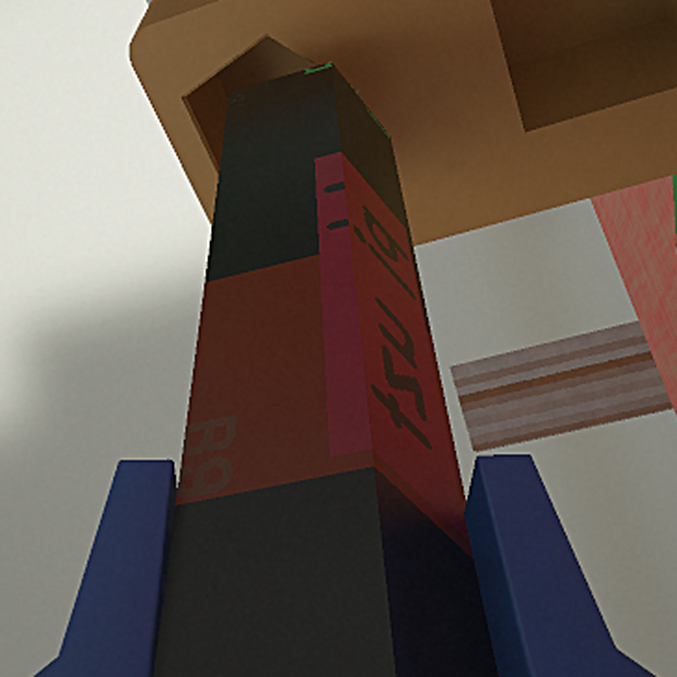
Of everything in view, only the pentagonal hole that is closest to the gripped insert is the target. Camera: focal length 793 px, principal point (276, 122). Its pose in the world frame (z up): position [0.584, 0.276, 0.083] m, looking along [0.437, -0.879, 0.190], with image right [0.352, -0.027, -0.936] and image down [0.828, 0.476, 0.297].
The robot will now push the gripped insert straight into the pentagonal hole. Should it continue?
No. Tilt the gripped insert's tail end 3.4° towards the camera, pivoting on its tip. Twist it 20.0° counterclockwise, as seen from its tail end. Move the gripped insert 5.5 mm left and 1.1 mm away from the camera. Then push it straight in.

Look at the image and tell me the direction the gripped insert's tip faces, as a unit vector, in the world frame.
[-0.05, -1.00, 0.00]

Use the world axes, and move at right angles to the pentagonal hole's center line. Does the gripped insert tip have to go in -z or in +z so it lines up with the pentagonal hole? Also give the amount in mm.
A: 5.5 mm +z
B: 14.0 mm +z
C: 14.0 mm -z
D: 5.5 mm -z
A

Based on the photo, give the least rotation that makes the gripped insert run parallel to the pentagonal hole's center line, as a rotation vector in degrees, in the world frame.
[0, 0, 4]

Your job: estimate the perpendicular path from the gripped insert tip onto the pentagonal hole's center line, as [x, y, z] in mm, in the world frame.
[-1.1, 0.0, 5.5]
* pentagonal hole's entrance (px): (272, 120)
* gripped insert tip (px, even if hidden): (302, 132)
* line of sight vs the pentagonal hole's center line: 27.7°
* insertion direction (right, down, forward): [0.03, -0.47, 0.88]
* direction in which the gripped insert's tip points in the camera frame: [0.01, -0.52, 0.86]
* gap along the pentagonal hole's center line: 6.3 mm
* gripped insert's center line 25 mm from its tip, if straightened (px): (301, 214)
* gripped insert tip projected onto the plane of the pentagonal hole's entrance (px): (302, 116)
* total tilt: 3.6°
